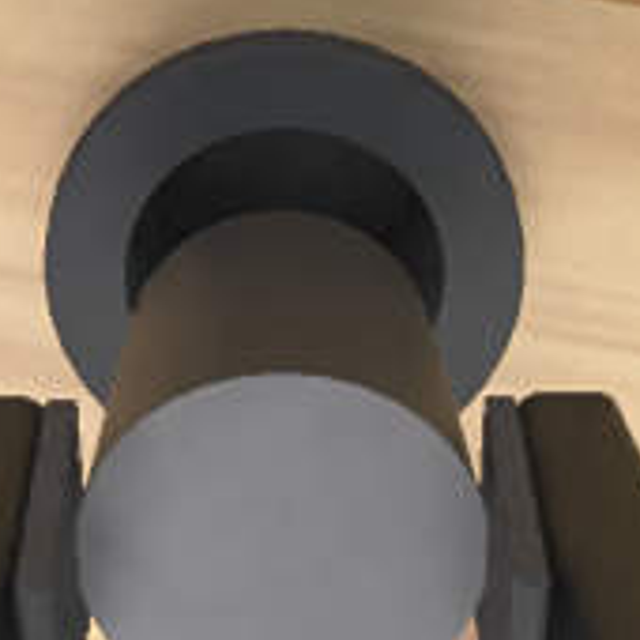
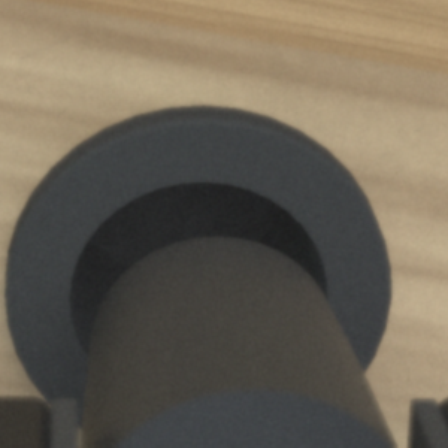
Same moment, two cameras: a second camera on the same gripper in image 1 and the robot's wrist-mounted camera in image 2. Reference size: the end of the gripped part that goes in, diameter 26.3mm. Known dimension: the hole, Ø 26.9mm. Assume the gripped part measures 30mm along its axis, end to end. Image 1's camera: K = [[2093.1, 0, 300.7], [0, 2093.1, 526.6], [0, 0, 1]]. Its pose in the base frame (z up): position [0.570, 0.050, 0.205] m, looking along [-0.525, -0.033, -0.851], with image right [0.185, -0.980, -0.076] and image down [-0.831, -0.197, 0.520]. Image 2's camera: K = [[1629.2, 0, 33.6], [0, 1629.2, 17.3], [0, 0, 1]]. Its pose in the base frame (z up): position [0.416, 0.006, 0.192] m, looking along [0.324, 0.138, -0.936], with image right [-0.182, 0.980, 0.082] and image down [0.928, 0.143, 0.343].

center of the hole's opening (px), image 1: (285, 279)
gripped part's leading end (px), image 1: (280, 350)
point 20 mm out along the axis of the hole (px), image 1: (286, 395)
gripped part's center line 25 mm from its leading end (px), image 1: (281, 518)
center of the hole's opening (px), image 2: (198, 299)
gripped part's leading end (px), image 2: (213, 347)
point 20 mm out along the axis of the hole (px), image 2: (217, 405)
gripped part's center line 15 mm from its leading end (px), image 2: (229, 435)
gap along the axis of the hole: 11.1 mm
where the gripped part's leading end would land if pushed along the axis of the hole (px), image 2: (202, 291)
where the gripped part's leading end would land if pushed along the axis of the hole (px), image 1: (280, 289)
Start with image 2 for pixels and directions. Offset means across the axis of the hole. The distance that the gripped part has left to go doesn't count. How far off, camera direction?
0.8 mm too close to the camera.
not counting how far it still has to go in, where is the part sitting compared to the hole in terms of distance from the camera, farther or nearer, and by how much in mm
nearer, 0.8 mm
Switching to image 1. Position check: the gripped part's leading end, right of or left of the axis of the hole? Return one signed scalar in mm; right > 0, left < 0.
-0.4
